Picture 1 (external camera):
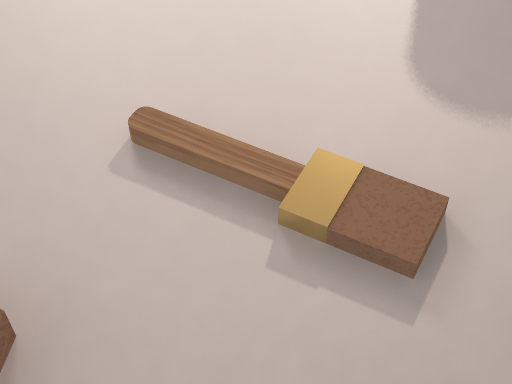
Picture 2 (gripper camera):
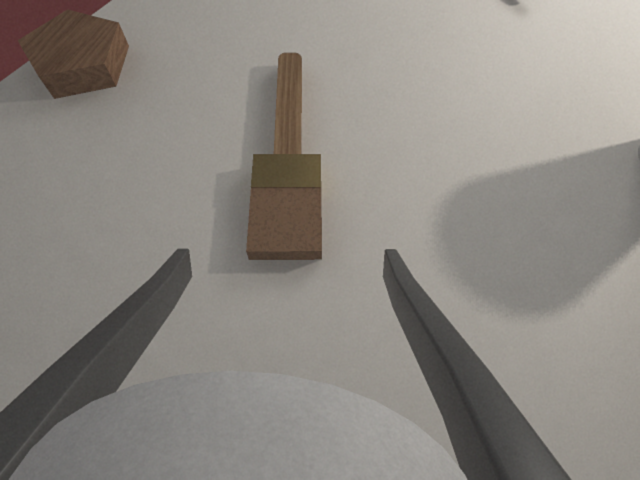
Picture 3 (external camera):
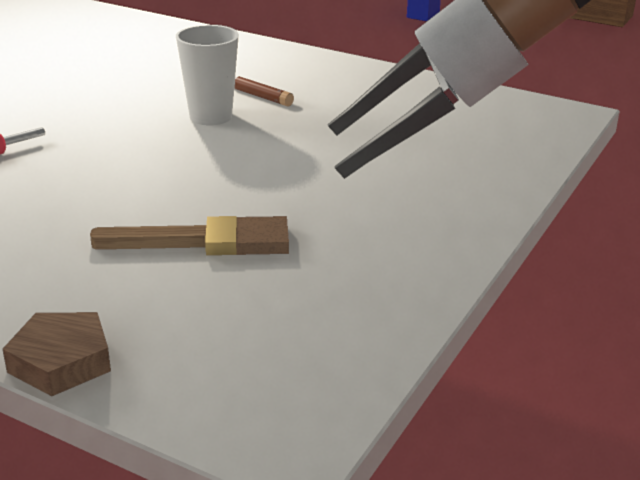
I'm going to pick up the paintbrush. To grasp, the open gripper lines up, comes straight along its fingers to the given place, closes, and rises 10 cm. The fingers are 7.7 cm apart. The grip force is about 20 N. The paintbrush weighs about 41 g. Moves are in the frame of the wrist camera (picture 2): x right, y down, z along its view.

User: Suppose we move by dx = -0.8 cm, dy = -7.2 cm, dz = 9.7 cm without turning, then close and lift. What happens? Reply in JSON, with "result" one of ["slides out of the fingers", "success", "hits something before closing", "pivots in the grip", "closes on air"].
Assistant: {"result": "closes on air"}
